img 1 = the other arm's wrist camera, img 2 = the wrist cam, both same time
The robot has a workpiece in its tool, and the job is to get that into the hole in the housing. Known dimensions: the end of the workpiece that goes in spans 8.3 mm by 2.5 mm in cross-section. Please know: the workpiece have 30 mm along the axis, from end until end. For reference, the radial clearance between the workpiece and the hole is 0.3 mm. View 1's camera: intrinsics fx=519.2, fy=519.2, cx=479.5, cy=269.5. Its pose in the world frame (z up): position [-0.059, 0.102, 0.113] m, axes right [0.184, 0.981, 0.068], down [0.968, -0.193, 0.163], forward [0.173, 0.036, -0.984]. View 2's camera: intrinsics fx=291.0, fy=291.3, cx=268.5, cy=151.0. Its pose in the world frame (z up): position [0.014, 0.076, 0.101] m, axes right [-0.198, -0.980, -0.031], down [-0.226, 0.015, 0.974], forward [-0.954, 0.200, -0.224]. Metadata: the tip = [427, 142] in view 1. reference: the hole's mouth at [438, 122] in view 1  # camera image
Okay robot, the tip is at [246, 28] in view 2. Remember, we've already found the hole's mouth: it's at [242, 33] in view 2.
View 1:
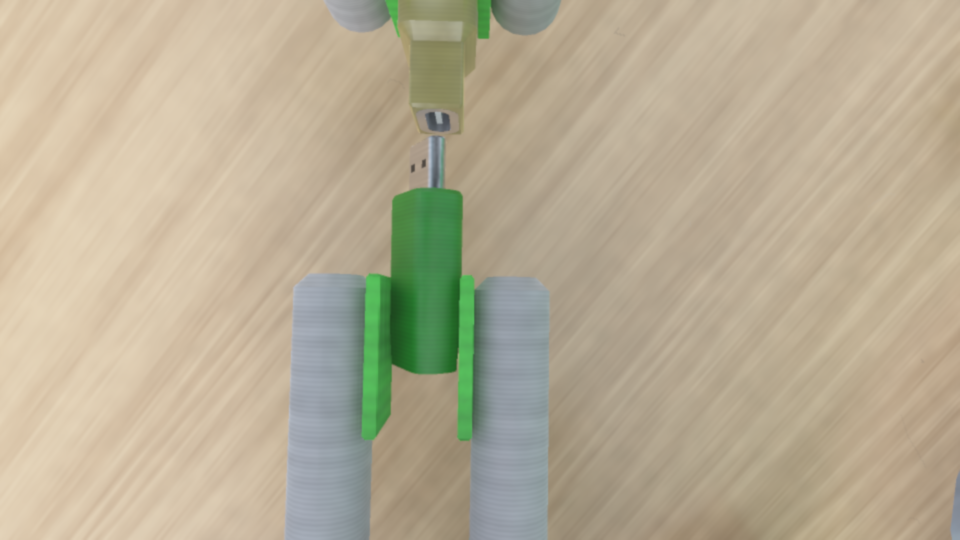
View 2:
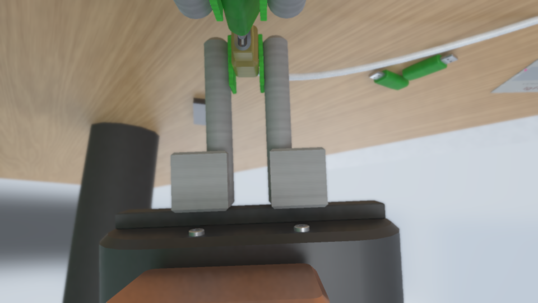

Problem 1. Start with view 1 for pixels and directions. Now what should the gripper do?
Turn the workpiece 28 deg counterclockwise, as seen from its tail end. Shift the workpiece 1.4 mm right and 0.8 mm toward the camera. Then push it straight in.
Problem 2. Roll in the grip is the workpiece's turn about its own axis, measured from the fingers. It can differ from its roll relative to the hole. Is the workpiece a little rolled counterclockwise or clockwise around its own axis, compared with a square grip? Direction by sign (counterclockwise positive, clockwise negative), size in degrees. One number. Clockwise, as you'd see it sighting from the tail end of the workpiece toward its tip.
-28
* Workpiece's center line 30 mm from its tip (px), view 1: [423, 366]
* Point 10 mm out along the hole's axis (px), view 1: [437, 197]
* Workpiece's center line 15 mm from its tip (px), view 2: [242, 1]
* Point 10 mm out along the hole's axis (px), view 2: [239, 18]
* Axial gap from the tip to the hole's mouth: 2.6 mm
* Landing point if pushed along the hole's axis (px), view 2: [246, 31]
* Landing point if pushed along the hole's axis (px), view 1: [427, 123]
